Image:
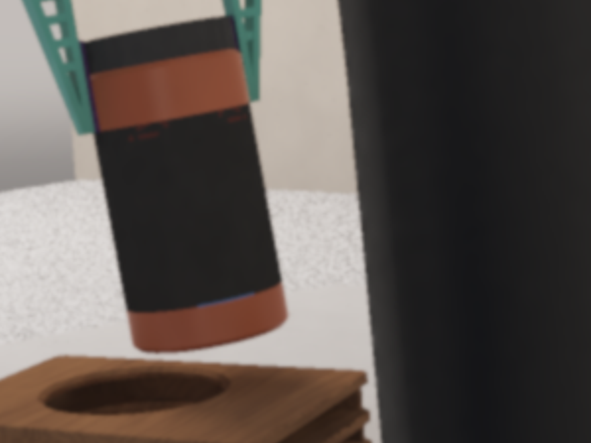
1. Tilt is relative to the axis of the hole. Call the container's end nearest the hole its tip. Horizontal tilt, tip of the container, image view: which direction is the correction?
Left

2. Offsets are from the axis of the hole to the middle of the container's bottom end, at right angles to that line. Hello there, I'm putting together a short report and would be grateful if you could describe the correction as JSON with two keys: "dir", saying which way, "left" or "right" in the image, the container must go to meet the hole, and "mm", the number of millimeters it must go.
{"dir": "left", "mm": 29.3}

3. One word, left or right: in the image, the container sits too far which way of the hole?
right

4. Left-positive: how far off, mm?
-29.3 mm

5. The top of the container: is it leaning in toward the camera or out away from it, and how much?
Out away from the camera, 3 degrees
